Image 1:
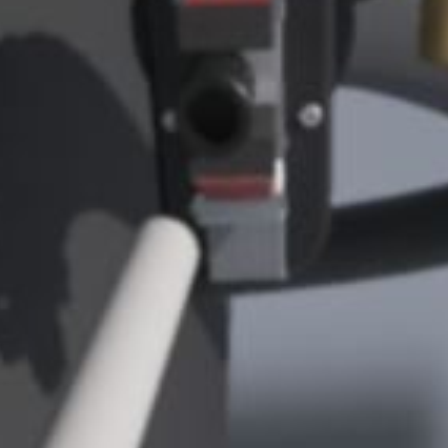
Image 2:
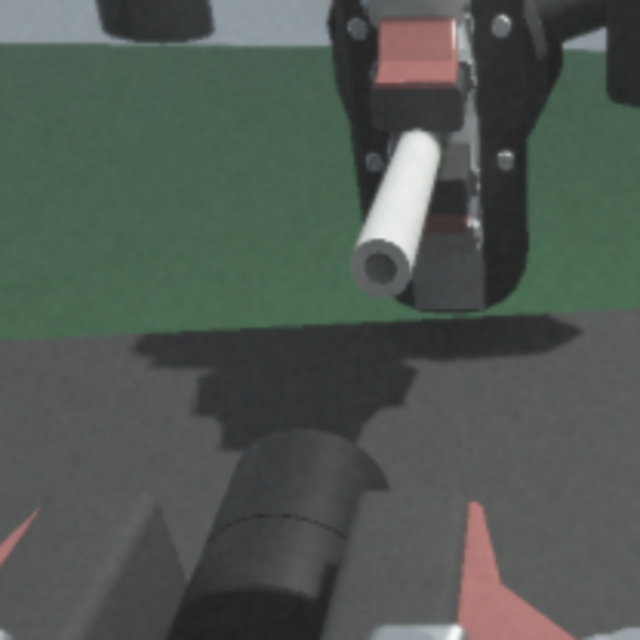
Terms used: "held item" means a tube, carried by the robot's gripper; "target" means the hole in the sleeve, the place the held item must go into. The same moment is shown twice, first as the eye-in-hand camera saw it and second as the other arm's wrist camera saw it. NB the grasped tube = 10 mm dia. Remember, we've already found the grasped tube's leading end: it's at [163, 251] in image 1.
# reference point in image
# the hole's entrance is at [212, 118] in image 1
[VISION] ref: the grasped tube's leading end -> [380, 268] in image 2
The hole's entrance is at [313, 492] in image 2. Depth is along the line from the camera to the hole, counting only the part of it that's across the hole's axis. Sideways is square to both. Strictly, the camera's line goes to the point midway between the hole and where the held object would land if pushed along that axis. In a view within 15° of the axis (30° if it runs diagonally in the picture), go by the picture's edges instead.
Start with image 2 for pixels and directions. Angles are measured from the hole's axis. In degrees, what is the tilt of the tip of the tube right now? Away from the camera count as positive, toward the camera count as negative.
-2.9°
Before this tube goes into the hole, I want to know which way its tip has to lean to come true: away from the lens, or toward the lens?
Away from the lens
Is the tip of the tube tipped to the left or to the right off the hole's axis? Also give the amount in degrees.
1.2° left
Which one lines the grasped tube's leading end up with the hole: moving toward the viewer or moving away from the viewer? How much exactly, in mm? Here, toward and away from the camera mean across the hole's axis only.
3.4 mm toward
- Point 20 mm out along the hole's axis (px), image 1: [206, 148]
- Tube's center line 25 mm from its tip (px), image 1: [134, 327]
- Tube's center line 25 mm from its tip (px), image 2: [395, 222]
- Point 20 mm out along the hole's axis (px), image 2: [340, 397]
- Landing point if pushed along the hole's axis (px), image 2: [313, 517]
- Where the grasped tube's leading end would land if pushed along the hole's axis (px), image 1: [196, 121]
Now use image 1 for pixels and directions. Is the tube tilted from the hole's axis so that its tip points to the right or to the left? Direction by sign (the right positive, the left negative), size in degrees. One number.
3.0
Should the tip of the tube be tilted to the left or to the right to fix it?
The tip should be tilted to the left.
